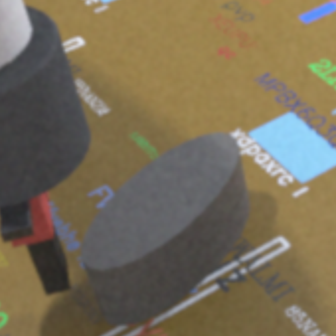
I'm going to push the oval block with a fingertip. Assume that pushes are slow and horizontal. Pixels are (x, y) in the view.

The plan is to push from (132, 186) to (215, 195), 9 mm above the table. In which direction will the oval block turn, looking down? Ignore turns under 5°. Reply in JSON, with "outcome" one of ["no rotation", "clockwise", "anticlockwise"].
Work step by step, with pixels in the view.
In the view, it goes mostly right.
The center of mass is at (171, 225). Projected to the push's height, it's at (175, 240).
The push's line passes above the center of mass.
Pushing right, above the center of mass, turns it clockwise.
Answer: {"outcome": "clockwise"}
